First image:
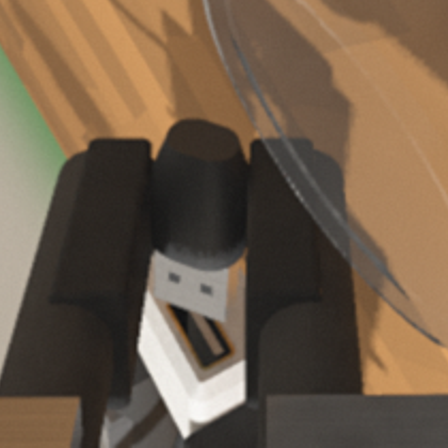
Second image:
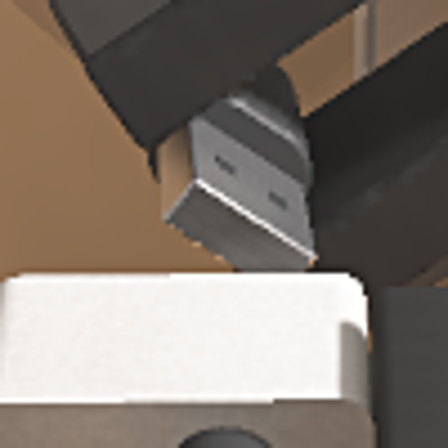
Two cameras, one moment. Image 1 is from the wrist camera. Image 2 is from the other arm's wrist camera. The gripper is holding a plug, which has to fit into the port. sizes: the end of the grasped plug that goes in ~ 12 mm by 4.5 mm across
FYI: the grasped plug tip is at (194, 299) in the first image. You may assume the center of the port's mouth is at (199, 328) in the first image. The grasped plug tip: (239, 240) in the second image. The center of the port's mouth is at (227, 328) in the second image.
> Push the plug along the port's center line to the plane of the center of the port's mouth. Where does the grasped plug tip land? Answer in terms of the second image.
(238, 314)
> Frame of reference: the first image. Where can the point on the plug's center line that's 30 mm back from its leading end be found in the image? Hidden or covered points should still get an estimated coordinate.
(202, 147)
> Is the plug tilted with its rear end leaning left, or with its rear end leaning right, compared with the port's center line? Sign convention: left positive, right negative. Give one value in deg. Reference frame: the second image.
4
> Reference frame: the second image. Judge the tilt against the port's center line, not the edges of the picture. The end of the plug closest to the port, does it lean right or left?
It leans right.
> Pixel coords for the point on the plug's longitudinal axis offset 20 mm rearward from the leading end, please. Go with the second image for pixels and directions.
(224, 123)
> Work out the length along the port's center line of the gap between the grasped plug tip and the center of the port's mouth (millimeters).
9.3 mm
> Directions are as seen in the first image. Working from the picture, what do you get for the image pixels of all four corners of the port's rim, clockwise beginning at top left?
(167, 304), (196, 290), (233, 352), (203, 369)
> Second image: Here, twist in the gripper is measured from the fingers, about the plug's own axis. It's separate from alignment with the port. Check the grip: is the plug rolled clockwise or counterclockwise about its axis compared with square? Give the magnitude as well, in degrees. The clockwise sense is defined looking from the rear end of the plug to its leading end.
clockwise, 21 degrees
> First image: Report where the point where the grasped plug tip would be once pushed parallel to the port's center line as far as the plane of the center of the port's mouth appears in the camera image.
(195, 336)
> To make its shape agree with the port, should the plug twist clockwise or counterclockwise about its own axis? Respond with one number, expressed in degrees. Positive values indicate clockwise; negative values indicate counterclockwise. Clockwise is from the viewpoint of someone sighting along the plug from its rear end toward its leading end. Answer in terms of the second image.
38
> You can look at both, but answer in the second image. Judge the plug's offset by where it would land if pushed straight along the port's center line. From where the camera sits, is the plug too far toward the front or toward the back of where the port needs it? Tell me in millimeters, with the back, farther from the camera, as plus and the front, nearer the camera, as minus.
-1.2 mm
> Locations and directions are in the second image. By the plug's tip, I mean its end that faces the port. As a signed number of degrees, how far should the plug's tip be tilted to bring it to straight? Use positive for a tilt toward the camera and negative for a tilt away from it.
-5°
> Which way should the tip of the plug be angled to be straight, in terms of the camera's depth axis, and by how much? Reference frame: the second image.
Away from the camera, 5°
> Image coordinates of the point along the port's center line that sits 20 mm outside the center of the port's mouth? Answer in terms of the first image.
(198, 246)
